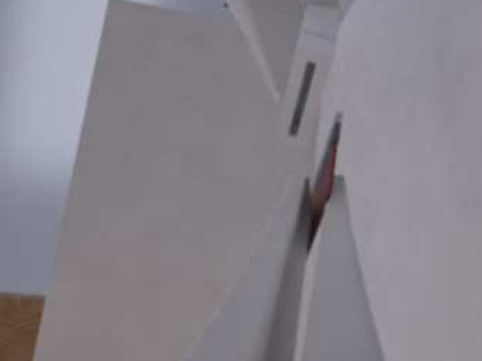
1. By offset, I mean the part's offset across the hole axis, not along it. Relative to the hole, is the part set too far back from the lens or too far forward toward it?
Too far back from the lens, 9.0 mm.
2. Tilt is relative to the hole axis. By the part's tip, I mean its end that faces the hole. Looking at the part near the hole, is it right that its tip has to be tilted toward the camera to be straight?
Yes
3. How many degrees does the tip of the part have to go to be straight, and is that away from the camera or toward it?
8°, toward the camera
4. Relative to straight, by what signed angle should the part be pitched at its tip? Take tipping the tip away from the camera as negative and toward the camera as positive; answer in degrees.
+8°
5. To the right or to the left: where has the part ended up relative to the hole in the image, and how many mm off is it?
To the right, 6.2 mm
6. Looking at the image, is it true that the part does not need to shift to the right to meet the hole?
Yes
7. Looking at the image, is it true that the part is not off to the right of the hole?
No
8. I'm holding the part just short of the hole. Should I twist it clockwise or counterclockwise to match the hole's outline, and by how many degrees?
Counterclockwise, 2 degrees.
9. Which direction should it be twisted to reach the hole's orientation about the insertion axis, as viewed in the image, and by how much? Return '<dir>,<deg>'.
counterclockwise,2
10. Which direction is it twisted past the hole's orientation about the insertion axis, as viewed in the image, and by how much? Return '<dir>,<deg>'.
clockwise,2
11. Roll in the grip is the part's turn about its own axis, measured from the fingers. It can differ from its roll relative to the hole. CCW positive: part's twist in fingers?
-22°
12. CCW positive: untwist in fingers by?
+22°
